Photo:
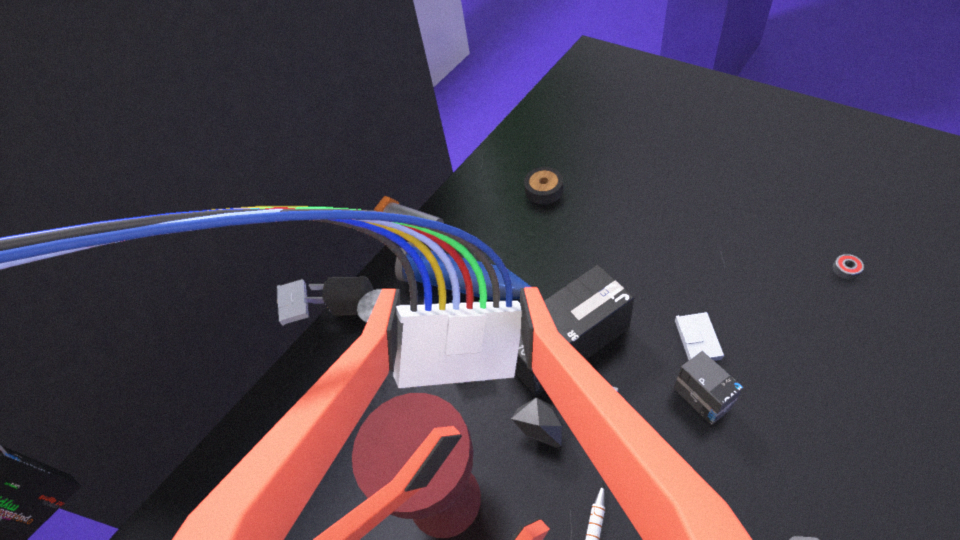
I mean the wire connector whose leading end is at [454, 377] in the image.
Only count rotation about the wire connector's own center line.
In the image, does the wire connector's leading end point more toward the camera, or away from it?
Away

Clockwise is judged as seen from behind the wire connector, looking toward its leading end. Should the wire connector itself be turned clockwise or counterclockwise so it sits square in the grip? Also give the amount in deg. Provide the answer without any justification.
18 deg clockwise

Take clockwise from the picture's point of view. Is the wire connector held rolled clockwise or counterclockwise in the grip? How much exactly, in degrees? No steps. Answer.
18 deg counterclockwise

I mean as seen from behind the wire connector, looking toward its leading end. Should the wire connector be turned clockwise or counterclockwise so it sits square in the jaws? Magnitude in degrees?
18 deg clockwise

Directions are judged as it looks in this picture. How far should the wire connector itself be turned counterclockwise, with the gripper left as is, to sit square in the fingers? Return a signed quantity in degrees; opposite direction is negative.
-18
